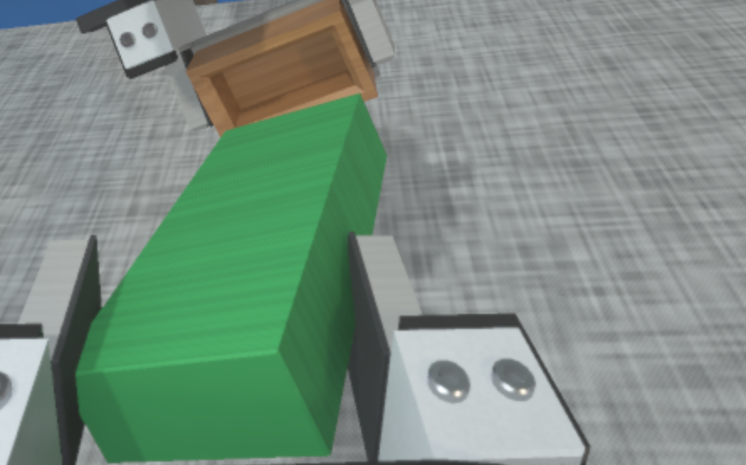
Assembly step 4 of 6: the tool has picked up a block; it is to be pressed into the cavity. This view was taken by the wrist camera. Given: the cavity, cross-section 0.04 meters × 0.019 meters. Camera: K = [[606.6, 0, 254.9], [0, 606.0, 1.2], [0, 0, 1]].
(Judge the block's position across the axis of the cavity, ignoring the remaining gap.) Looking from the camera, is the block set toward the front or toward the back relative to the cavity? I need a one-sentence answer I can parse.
It is set toward the back.
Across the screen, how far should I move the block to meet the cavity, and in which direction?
8 mm to the left
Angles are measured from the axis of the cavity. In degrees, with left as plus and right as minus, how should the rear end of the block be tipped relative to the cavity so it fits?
-10.9°
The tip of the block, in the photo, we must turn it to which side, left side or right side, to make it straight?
left
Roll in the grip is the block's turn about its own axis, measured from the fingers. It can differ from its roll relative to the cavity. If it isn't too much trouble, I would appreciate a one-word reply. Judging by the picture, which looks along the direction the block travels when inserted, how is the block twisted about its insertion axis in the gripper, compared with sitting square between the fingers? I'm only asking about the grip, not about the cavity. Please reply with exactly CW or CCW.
CCW
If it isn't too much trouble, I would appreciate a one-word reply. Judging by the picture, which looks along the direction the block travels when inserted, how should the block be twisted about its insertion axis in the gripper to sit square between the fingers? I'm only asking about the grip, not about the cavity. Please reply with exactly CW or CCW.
CW
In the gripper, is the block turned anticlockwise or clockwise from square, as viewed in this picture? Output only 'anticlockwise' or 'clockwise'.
anticlockwise
